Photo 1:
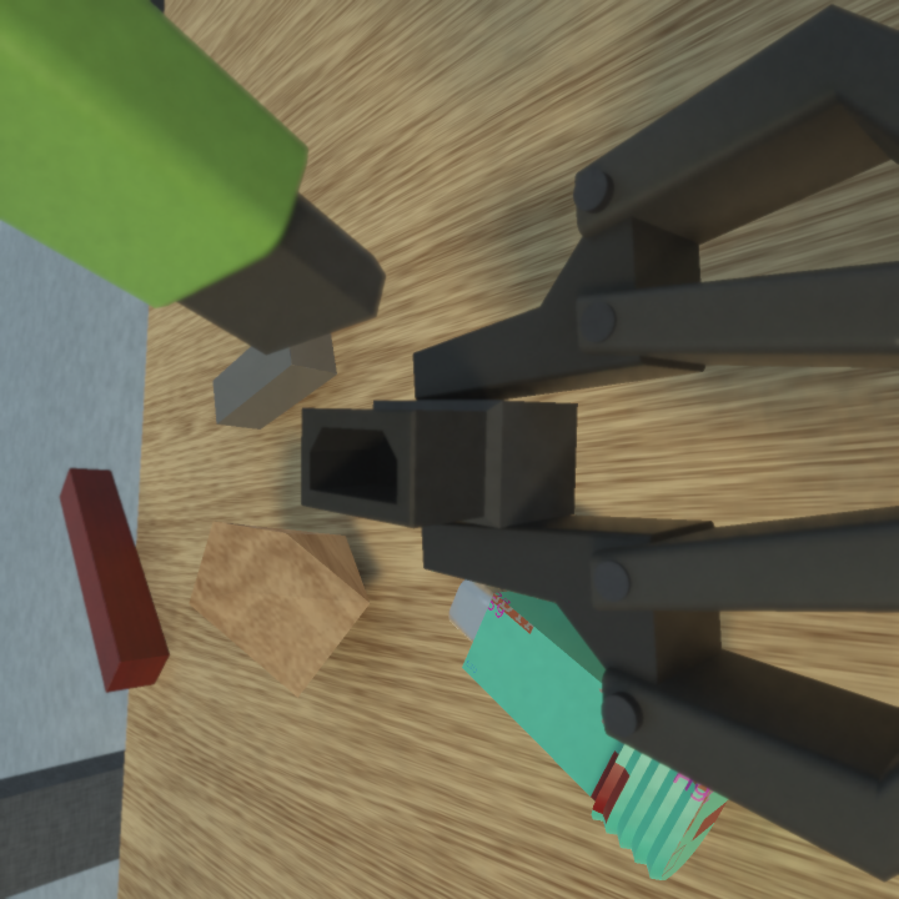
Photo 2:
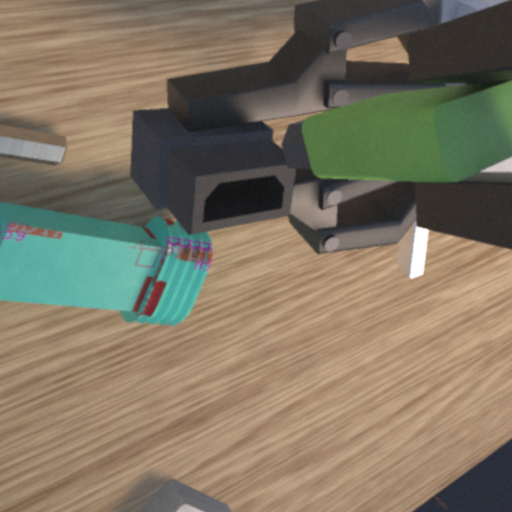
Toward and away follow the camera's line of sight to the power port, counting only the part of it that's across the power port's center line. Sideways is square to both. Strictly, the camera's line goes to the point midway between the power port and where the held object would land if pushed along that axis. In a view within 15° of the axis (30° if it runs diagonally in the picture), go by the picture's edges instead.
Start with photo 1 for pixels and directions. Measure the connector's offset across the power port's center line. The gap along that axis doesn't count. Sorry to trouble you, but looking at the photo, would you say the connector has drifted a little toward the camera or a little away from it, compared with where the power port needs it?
toward
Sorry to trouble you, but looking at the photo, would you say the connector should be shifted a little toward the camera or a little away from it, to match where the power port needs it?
away
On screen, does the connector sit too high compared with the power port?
Yes
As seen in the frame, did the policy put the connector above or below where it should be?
Above
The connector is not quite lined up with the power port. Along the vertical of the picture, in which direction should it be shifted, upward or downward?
Downward
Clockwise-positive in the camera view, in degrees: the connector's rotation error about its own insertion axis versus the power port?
-10.4°
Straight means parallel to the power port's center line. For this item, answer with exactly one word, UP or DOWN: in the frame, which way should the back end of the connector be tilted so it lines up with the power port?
DOWN
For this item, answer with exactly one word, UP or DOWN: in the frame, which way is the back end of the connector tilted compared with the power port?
UP
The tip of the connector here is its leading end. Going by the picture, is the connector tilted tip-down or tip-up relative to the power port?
tip-down
